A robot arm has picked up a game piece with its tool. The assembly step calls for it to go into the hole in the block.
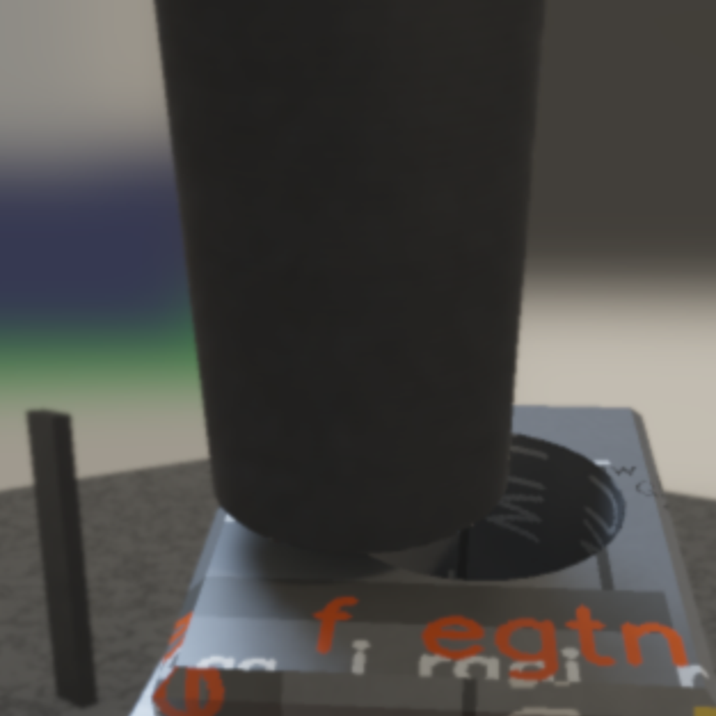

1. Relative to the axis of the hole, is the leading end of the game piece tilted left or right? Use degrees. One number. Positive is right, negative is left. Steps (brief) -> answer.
Leading end at (359, 478)
20 mm back along its center line: (353, 181)
If it were straight, that would be at (355, 182)
The difference has a component of 1.5 px left
At about 16.62 px/mm, that's 1.5 / 16.62 = 0.1 mm
Its rear end leans asin(0.1 / 20) = 0° that way
Answer: 0
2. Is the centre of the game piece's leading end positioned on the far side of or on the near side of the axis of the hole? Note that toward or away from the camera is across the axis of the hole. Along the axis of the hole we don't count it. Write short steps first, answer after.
Leading end at (359, 478), hole at (474, 496)
Gap along the axis ≈ 3.0 mm
Pushed straight in, it lands at (360, 515)
Its miss has a component of 20.2 px to the near side
Scale that way ≈ 6.87 px/mm
Offset = 20.2 / 6.87 = 2.9 mm
Answer: near side
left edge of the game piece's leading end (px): (221, 477)
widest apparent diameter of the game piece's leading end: 279 px
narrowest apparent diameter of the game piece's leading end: 136 px
